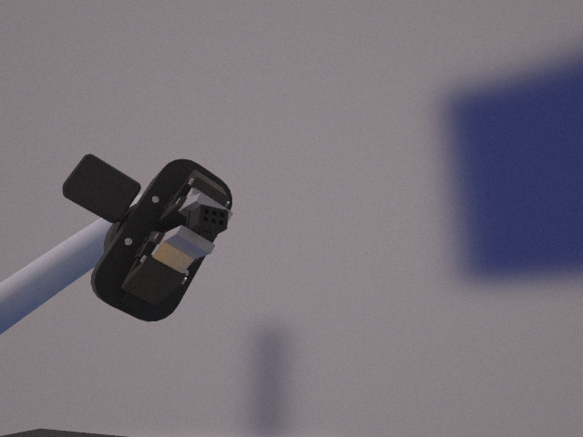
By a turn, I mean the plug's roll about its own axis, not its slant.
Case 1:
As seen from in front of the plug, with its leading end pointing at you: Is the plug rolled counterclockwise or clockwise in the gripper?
counterclockwise
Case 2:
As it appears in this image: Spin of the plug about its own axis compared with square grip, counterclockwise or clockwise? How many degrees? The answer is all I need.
counterclockwise, 21°
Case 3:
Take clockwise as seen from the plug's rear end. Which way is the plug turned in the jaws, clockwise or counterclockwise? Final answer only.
clockwise
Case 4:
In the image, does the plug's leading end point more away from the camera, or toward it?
toward
